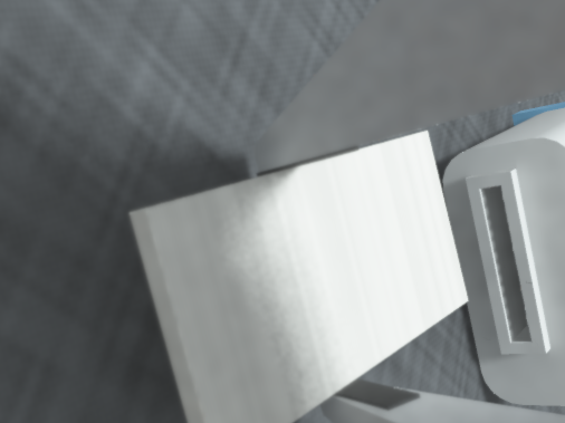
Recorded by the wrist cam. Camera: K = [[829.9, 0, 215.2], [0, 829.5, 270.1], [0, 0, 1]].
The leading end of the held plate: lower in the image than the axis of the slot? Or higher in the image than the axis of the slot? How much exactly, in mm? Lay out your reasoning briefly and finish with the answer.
Tip at (440, 217), slot at (505, 266)
Gap along the axis ≈ 21.4 mm
Pushed straight in, it lands at (483, 191)
Its miss has a component of 69.4 px up in the image
Scale that way ≈ 4.69 px/mm
Offset = 69.4 / 4.69 = 14.8 mm
=> 14.8 mm higher
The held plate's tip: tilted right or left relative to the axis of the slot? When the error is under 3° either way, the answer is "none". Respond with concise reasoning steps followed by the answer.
Tip at (440, 217)
50 mm back along its center line: (290, 289)
If it were straight, that would be at (294, 308)
The difference has a component of 5.6 px left
At about 6.38 px/mm, that's 5.6 / 6.38 = 0.9 mm
Its back end leans asin(0.9 / 50) = 1° that way, so its tip points right
=> none
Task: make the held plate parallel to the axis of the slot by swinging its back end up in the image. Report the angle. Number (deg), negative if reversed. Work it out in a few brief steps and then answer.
Tip at (440, 217)
50 mm back along its center line: (290, 289)
If it were straight, that would be at (294, 308)
The difference has a component of 17.3 px up in the image
At about 6.61 px/mm, that's 17.3 / 6.61 = 2.6 mm
Its back end leans asin(2.6 / 50) = 3° that way, so its tip points down in the image
=> -3
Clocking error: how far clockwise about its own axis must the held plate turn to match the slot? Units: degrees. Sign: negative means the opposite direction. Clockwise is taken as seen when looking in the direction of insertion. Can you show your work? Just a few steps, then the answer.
Across its tip, its midline runs from (420, 132) to (461, 301)
Matched to the slot, that would run from (424, 131) to (456, 301)
So it's rolled about 3° counterclockwise
=> 3
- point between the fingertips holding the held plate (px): (299, 277)
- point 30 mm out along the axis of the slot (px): (447, 315)
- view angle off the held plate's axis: 26°
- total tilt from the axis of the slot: 3°
